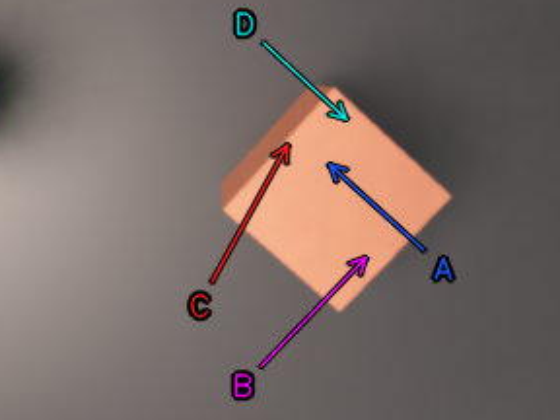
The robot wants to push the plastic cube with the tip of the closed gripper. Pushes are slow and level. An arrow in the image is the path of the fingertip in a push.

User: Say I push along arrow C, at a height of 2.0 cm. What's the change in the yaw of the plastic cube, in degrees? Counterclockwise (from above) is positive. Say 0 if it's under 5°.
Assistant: -46

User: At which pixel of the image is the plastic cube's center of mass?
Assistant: (323, 189)

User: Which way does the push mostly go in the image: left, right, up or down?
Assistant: up

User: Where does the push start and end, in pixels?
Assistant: From (212, 281) to (287, 145)
